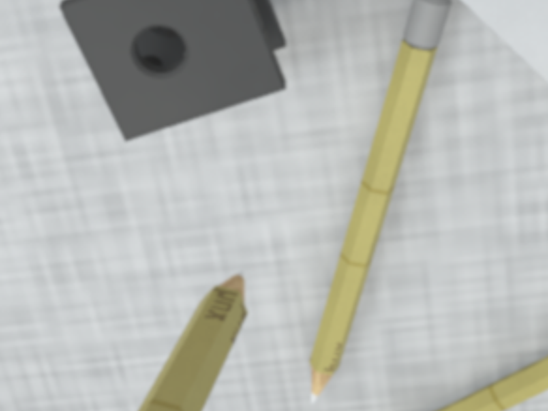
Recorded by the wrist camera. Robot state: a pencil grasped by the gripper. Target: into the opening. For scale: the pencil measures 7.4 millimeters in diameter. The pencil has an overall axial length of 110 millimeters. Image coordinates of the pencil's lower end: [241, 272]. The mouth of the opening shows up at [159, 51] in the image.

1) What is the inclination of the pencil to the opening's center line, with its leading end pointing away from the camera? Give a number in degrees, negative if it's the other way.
10

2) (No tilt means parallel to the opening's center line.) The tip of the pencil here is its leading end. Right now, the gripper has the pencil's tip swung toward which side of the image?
Right

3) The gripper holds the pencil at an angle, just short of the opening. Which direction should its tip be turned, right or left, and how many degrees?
Left, 12 degrees

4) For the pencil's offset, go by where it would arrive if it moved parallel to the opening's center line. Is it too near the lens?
No

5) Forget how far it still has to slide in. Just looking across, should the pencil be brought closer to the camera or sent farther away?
closer
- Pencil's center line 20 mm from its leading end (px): [211, 330]
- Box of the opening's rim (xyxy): [134, 28, 185, 75]
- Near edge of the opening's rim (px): [162, 28]
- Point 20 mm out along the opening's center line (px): [147, 104]
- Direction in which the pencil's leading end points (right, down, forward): [0.27, -0.32, 0.91]
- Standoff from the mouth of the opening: 33.9 mm
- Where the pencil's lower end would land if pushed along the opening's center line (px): [247, 164]
